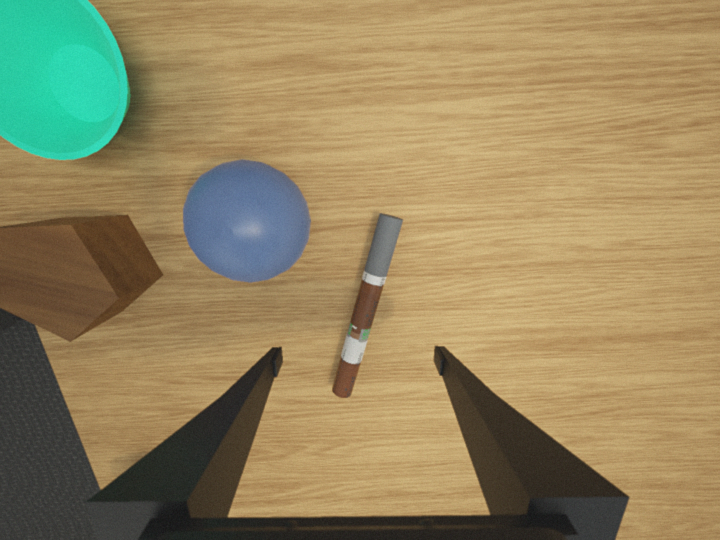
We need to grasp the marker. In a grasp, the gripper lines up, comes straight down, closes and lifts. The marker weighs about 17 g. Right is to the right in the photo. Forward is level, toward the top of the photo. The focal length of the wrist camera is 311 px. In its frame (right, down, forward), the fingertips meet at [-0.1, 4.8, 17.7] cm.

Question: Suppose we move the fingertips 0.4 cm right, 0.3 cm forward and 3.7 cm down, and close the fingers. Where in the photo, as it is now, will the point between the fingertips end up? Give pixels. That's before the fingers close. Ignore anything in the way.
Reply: [363, 318]

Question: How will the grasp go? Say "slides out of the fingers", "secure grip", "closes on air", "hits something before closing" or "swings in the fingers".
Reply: closes on air

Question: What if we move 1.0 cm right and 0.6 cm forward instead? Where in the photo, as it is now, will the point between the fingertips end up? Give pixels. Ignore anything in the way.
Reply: [376, 343]

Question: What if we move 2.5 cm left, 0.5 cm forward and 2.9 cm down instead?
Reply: [319, 322]
